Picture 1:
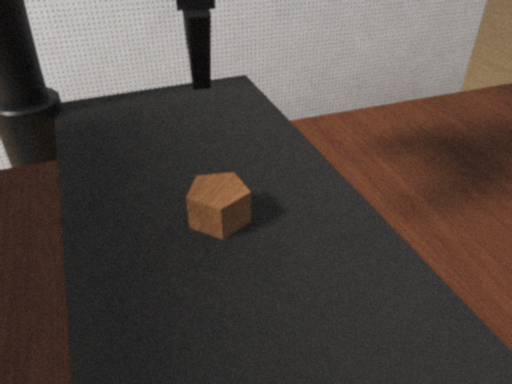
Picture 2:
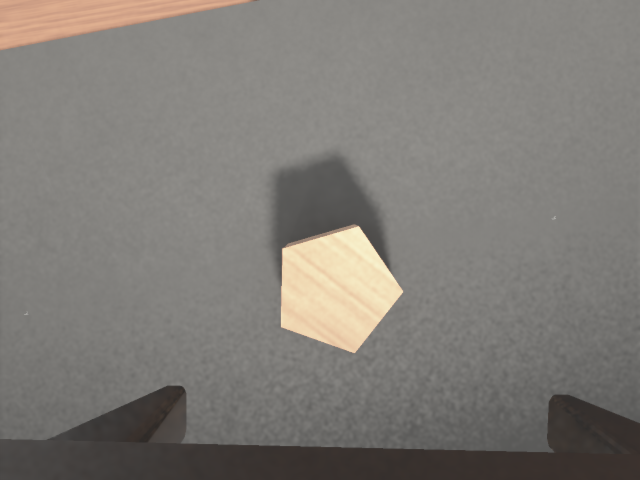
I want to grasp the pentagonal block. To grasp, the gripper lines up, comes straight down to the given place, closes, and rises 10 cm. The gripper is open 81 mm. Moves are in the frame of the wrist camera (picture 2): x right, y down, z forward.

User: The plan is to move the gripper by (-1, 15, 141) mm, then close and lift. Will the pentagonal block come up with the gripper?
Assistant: No
